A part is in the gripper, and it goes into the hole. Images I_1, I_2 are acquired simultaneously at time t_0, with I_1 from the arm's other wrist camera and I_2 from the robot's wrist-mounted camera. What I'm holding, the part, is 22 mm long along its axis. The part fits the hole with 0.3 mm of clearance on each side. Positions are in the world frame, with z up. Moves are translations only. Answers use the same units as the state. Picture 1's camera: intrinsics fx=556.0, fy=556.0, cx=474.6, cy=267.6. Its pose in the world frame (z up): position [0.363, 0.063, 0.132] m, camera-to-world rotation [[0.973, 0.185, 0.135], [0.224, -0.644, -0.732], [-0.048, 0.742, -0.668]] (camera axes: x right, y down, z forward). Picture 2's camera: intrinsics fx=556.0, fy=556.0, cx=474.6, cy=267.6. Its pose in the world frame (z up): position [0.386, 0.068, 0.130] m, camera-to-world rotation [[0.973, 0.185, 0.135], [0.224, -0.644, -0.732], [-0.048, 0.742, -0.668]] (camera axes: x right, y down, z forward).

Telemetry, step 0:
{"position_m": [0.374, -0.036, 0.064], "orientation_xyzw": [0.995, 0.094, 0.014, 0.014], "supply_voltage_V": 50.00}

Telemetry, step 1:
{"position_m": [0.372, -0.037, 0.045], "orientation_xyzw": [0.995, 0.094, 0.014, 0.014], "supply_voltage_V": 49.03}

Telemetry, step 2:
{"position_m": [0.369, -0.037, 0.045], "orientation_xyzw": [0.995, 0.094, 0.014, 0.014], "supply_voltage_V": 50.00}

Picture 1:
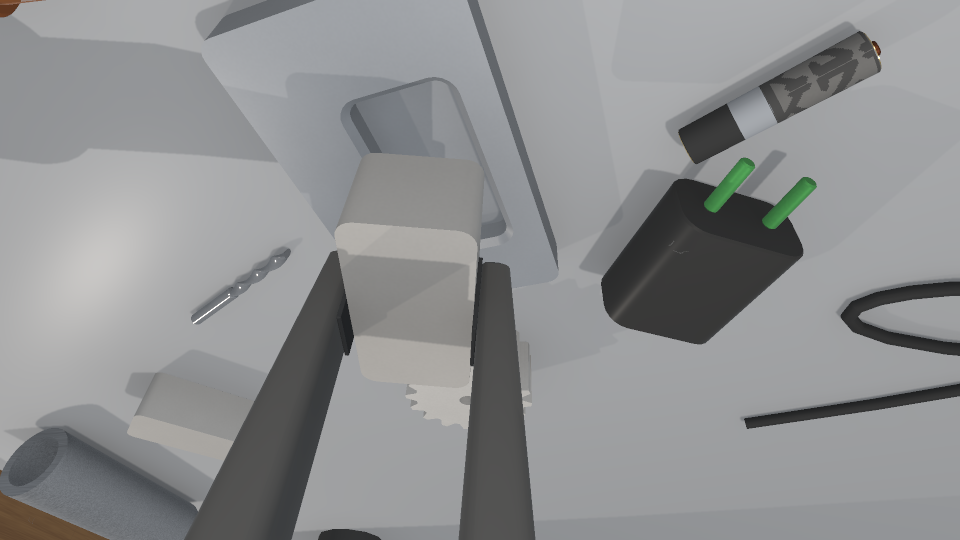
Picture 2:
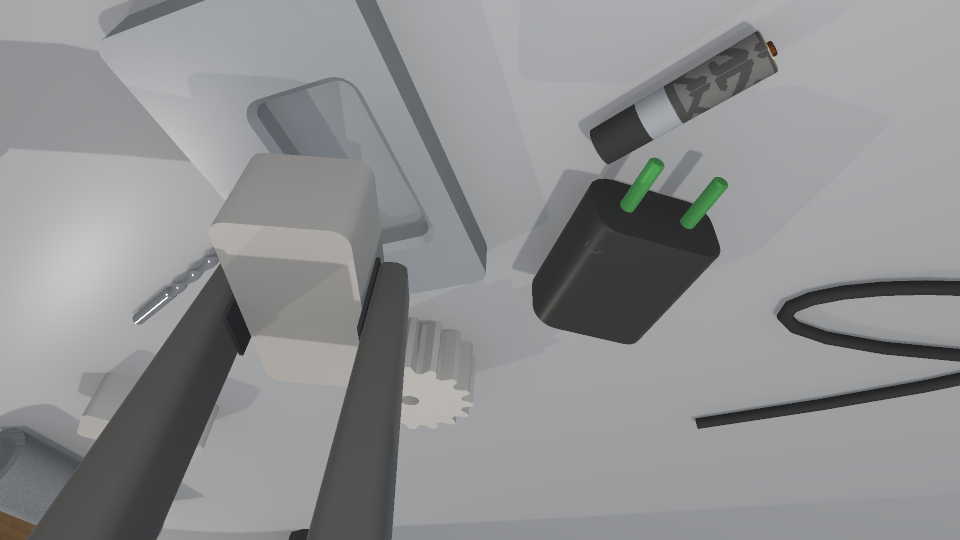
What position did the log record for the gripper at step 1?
[0.372, -0.037, 0.045]
